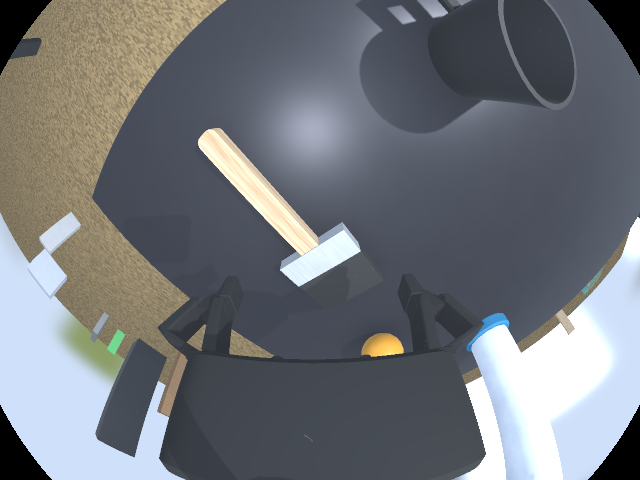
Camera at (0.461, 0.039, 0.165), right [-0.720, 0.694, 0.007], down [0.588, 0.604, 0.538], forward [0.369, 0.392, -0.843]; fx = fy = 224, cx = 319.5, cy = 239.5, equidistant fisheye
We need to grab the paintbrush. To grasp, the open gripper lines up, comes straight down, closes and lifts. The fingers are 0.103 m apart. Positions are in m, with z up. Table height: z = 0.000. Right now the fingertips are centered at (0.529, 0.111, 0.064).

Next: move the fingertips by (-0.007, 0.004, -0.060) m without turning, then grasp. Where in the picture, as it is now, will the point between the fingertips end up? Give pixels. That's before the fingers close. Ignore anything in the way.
(328, 234)

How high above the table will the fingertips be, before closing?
0.005 m

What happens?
It's held firmly, and lifts cleanly.

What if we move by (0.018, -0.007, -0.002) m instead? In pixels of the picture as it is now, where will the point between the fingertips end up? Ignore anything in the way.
(293, 293)

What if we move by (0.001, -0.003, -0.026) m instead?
(315, 260)

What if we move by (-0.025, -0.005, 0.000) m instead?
(346, 260)

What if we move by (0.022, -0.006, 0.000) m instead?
(290, 298)
